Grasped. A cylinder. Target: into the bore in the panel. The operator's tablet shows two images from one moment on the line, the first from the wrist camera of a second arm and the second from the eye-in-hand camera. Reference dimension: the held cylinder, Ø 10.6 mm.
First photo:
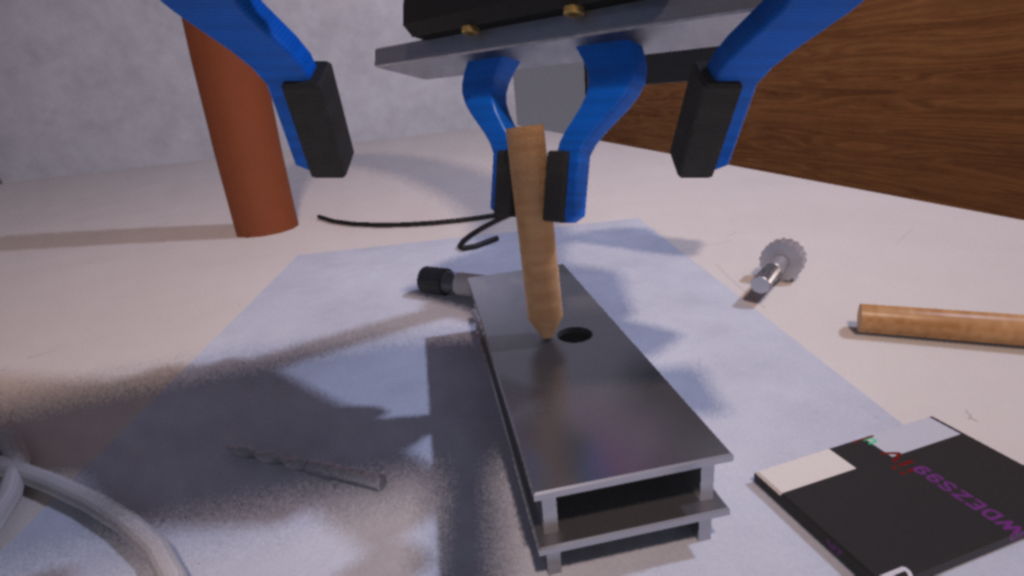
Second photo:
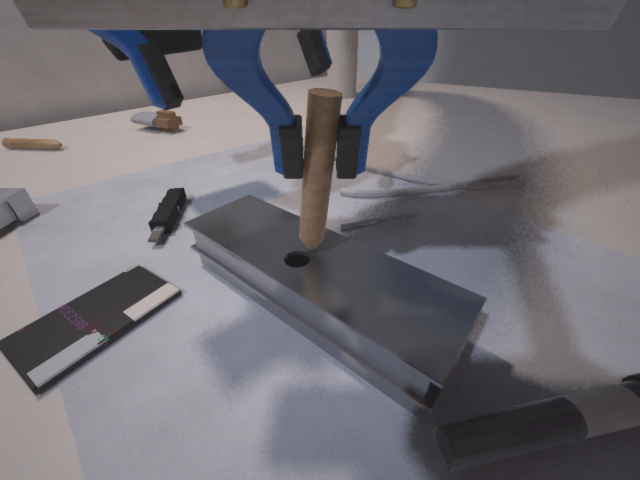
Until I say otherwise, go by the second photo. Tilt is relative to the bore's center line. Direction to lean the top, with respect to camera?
Away from the camera.
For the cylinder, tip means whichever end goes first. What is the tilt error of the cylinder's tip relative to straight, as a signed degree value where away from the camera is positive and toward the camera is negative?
+4°
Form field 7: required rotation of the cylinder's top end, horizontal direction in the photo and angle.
Left, 5°
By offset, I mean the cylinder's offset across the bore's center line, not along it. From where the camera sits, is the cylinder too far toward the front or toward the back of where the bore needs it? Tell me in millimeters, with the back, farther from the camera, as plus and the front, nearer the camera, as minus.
+6.2 mm
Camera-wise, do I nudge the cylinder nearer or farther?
nearer
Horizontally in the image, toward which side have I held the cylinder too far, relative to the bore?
The right.
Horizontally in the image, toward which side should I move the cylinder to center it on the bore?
The left.
